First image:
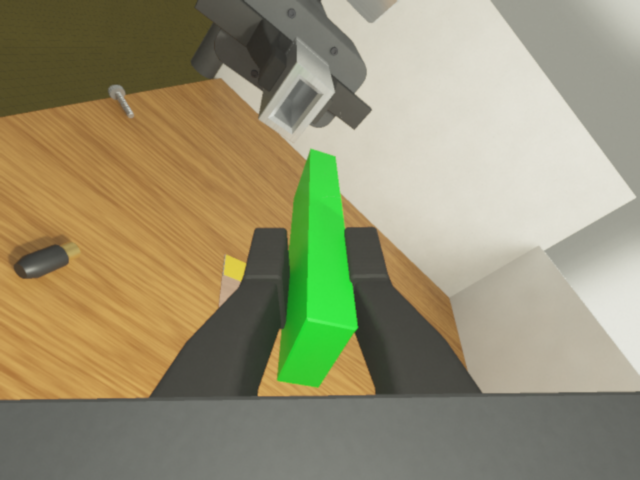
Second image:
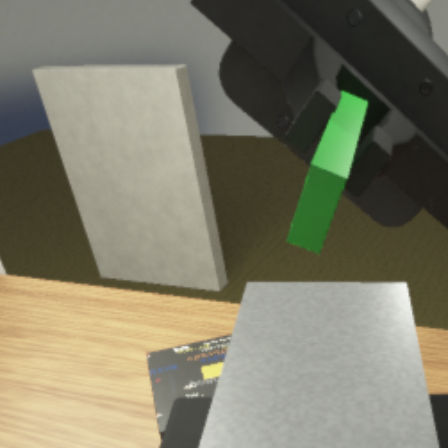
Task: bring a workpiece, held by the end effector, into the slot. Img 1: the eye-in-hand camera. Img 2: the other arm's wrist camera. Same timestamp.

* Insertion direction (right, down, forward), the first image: [-0.06, -0.69, 0.72]
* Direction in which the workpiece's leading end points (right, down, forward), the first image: [-0.01, -0.61, 0.79]
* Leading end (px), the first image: [313, 177]
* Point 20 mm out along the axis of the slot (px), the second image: [329, 322]

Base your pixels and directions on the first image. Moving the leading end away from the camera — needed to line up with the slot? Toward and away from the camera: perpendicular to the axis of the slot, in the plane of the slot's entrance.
Yes

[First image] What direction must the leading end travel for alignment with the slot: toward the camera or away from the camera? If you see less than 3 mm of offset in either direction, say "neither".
neither
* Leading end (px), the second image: [315, 211]
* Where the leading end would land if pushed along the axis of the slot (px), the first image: [307, 103]
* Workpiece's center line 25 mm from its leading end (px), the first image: [313, 215]
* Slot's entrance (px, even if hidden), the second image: [327, 380]
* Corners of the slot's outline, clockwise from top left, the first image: [299, 79], [318, 94], [291, 129], [273, 117]
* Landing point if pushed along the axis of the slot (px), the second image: [300, 354]

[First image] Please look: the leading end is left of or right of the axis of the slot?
Right

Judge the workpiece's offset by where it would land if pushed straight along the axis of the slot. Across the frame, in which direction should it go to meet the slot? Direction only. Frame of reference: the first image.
left

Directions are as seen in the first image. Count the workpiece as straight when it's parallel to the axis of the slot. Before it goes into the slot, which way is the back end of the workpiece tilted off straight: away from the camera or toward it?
The back end is tilted 6° toward the camera.

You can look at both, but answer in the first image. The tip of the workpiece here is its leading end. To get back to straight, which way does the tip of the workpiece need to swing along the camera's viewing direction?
Toward the camera

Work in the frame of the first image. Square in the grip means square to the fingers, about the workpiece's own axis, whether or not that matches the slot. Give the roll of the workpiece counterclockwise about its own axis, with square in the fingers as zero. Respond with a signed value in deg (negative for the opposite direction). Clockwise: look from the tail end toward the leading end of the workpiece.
-19

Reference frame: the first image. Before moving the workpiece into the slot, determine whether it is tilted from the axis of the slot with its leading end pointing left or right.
Right

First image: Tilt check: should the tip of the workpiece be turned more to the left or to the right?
left
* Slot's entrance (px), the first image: [295, 106]

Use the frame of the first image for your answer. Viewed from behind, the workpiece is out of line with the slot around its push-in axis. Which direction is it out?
Counterclockwise

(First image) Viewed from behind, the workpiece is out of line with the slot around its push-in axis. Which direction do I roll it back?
Clockwise
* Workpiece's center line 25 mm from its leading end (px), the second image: [327, 177]
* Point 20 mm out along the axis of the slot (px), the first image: [295, 123]

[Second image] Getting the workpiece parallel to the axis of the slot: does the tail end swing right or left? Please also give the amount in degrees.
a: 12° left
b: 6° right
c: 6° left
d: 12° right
c
